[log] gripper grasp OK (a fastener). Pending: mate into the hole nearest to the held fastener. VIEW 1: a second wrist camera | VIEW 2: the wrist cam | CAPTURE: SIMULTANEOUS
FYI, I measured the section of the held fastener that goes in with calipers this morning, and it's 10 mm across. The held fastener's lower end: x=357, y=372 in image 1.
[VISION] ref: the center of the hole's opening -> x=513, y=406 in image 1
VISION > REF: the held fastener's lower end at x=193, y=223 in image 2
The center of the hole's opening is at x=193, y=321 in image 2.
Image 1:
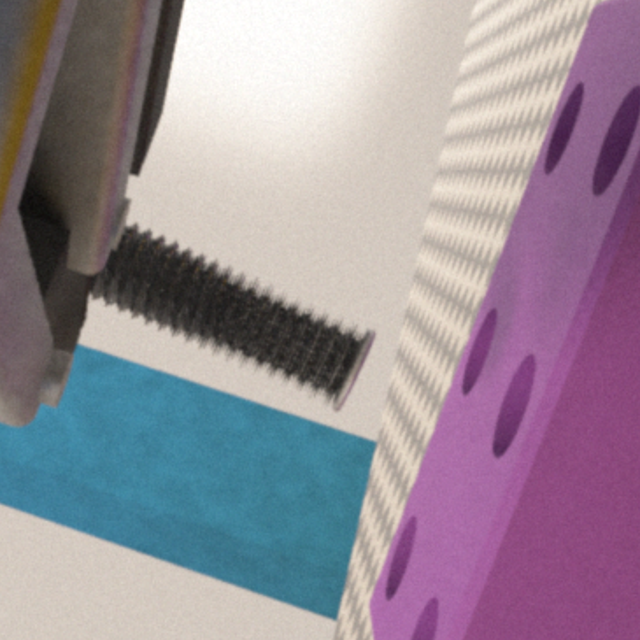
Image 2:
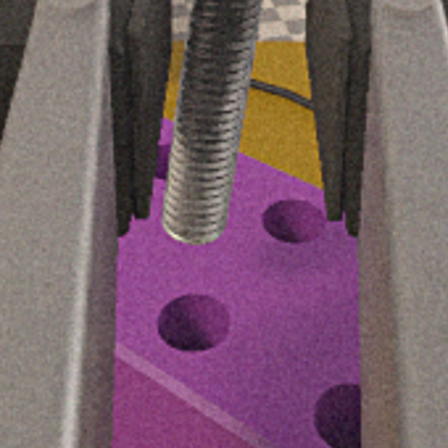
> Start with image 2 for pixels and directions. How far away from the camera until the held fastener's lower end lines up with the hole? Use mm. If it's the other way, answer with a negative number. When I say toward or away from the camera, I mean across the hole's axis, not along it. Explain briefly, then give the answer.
Image 2: tip at x=193, y=223, hole at x=193, y=321
Image 1: tip at x=357, y=372, hole at x=513, y=406
Let g be the gap along the axis, d the offset away from image 2's camera, and s the offset to the right in image 2
s ≈ 0.1 mm
In image 2 it looks 13.4 mm out along the axis: 0.7 g + 0.72 d = 13.4
In image 1 it looks 15.9 mm out along the axis: 0.98 g + 0.18 d + 0.1 s = 15.9
Solving: g = 15.6 mm, d = 3.5 mm
=> -3.5
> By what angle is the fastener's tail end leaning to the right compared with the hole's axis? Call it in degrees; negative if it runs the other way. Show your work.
Tip at x=193, y=223
30 mm back along its center line: x=219, y=50
If it were straight, that would be at x=191, y=48
The difference has a component of 28.1 px to the right
At about 7.19 px/mm, that's 28.1 / 7.19 = 3.9 mm
Its tail end leans asin(3.9 / 30) = 7° that way, so its tip points to the left
=> 7
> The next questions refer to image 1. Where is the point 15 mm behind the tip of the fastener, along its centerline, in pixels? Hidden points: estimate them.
x=227, y=313
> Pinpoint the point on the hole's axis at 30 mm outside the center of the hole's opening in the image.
x=231, y=315
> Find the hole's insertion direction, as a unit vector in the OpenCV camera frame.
[0.94, 0.31, -0.14]
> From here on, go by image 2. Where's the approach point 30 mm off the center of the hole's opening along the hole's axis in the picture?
x=191, y=158
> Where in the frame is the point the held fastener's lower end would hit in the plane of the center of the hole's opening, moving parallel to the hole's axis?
x=194, y=303
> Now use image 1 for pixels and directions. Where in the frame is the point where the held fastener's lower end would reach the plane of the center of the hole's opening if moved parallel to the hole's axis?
x=502, y=418
